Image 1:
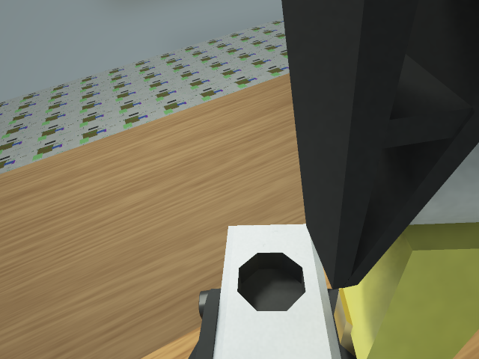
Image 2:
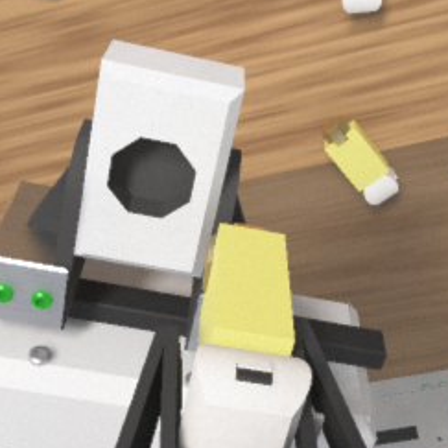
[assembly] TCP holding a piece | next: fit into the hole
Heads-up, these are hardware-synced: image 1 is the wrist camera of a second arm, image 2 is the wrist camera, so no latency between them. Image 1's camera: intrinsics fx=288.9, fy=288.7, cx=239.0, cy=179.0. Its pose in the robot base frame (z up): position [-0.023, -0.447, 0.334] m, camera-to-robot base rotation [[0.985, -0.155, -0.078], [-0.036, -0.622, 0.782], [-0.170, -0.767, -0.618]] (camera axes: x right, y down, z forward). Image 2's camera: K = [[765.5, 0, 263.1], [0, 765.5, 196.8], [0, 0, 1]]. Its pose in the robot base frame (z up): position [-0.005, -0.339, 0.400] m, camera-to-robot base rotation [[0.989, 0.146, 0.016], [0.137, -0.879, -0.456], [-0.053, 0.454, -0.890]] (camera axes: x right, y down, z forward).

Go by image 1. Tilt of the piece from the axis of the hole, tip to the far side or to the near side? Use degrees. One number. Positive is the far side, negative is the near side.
1

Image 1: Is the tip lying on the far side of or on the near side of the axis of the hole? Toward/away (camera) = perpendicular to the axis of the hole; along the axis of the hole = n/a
near side

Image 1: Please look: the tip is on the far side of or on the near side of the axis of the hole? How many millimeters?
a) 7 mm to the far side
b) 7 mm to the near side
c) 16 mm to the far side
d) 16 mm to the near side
b

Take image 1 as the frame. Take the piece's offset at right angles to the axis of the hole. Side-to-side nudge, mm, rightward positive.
-23 mm

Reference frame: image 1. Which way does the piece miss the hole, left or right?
right

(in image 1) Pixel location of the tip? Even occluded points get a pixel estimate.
(371, 330)

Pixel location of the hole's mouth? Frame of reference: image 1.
(270, 279)

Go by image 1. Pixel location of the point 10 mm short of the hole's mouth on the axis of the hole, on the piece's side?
(269, 253)

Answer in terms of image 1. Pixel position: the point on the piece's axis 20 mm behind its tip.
(393, 274)

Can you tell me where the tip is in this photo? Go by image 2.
(241, 253)

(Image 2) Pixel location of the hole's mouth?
(151, 178)

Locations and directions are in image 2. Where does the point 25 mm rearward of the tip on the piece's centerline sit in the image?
(241, 329)

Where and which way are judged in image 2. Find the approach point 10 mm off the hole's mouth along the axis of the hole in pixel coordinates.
(145, 202)

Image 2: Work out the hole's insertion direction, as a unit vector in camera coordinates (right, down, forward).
[-0.03, -0.45, 0.89]

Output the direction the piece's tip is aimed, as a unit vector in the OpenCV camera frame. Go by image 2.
[-0.02, -0.45, 0.89]

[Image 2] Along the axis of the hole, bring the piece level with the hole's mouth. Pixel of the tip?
(241, 252)

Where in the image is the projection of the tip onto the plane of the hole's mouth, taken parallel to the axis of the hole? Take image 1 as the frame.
(371, 331)

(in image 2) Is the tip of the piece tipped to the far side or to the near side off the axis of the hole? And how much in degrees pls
0°

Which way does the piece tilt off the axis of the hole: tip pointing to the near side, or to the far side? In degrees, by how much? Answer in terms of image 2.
0°
